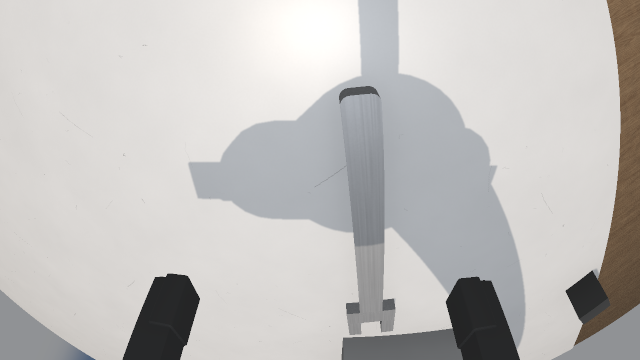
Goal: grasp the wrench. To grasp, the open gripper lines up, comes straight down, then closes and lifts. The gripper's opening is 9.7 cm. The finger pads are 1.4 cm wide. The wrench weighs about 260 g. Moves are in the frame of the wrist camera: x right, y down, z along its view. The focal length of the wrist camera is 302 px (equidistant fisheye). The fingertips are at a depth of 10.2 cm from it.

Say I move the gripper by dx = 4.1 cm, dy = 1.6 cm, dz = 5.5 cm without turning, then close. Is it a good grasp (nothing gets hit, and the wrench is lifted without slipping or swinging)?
No

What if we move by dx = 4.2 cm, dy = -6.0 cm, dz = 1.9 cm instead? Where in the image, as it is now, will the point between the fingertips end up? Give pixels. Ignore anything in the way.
(420, 135)

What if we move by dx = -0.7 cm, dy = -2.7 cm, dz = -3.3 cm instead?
(293, 241)

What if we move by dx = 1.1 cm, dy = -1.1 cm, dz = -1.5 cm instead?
(360, 280)
